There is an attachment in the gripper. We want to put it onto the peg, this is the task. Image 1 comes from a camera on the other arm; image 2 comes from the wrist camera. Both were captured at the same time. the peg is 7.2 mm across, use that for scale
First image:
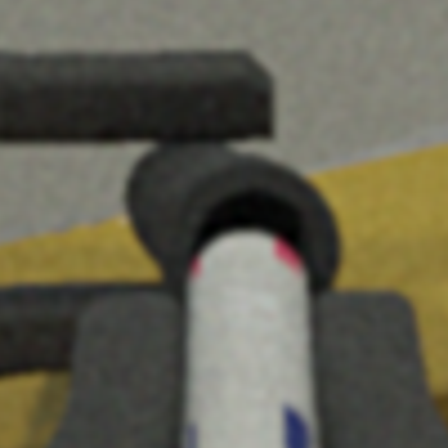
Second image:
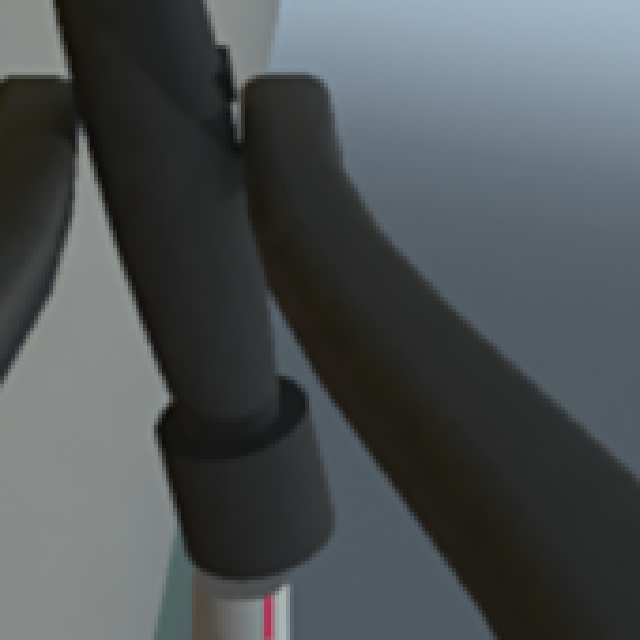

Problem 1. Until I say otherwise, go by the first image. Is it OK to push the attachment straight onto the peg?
No. Tilt the attachment's tail end 6.3° right and 12.5° closer to the camera, pivoting on its leading end. Shift the attachment 1.5 mm farther from the camera. Then slide it straight on.
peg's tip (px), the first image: (247, 289)
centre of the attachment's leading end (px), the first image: (253, 250)
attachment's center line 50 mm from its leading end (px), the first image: (183, 196)
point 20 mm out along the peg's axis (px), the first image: (245, 197)
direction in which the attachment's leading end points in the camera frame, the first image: [0.11, 0.04, -0.99]
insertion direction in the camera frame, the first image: [0.01, 0.25, -0.97]
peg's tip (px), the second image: (240, 576)
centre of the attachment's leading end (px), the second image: (261, 535)
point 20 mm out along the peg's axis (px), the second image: (241, 325)
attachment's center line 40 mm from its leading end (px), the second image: (140, 51)
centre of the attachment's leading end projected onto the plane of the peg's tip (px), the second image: (260, 573)
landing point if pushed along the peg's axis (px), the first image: (254, 265)
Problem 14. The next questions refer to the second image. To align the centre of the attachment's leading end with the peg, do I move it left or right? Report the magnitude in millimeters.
left, 1.5 mm
